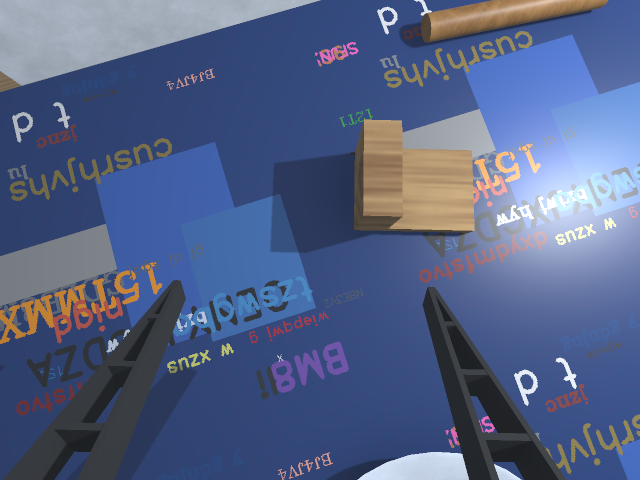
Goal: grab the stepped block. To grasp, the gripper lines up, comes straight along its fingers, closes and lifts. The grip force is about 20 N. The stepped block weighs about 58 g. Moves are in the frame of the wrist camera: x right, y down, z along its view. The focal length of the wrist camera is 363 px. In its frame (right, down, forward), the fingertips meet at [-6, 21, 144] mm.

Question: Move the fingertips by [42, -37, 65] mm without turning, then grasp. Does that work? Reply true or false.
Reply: true
